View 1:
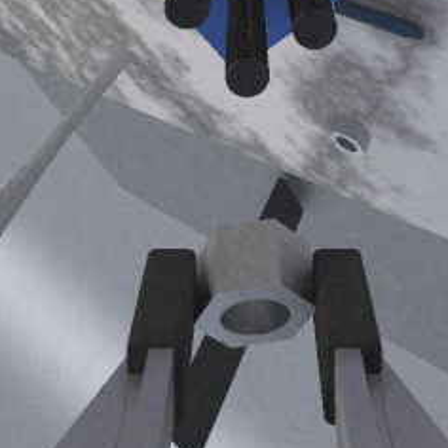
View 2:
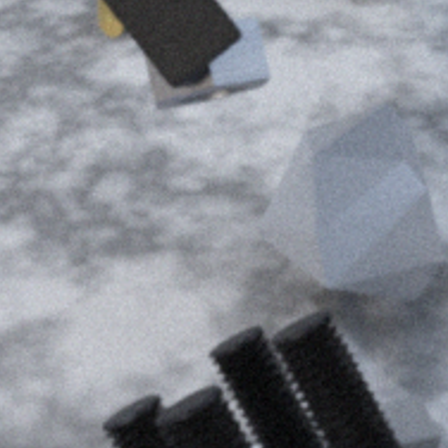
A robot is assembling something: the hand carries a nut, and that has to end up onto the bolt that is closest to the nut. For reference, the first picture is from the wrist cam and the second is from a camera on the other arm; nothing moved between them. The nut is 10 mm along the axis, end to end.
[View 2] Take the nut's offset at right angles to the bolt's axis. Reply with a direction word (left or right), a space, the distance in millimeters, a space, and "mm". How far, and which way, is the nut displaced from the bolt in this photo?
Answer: right 5.5 mm
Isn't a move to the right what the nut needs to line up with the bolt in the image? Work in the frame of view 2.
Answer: No
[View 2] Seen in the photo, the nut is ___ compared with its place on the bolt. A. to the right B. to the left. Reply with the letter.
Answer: A
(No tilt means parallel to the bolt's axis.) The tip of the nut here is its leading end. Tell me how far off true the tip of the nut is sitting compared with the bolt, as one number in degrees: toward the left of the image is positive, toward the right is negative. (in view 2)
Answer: 15°
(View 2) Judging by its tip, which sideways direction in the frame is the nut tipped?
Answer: Left
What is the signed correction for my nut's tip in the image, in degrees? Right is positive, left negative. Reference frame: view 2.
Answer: 15°
